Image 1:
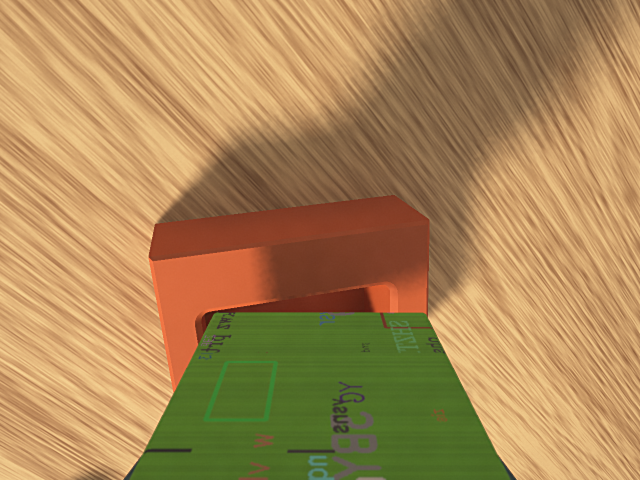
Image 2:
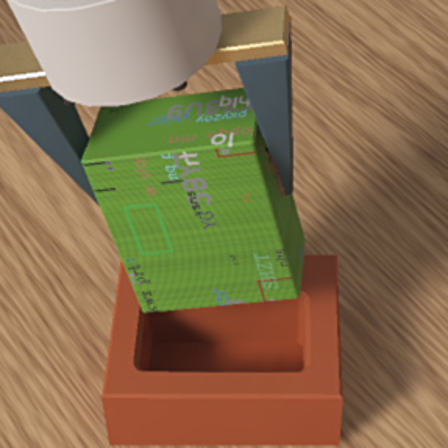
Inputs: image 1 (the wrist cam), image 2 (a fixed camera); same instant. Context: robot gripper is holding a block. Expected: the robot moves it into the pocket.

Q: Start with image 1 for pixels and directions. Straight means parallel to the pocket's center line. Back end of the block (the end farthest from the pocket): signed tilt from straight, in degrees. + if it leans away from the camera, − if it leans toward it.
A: -9.5°
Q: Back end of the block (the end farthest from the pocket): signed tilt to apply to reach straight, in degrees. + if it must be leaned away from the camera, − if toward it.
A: 9.5°
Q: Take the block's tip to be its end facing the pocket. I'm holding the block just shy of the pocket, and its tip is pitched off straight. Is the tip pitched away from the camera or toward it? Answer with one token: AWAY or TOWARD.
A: AWAY
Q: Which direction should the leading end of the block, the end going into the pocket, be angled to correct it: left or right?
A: left
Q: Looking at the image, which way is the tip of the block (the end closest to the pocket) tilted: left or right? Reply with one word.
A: right
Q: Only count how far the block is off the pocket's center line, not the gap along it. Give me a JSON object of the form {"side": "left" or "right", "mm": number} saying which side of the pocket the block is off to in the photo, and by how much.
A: {"side": "right", "mm": 2.9}
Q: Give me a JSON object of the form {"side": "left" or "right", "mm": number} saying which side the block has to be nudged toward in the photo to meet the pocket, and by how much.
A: {"side": "left", "mm": 2.9}
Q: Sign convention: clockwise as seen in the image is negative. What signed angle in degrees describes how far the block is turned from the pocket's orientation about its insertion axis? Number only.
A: -3.9
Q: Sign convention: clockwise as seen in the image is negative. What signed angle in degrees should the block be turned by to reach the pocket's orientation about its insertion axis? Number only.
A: 3.9
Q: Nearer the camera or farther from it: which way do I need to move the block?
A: Farther from it.
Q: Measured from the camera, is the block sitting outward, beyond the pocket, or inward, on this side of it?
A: Inward
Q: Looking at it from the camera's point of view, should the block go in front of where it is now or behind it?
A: behind
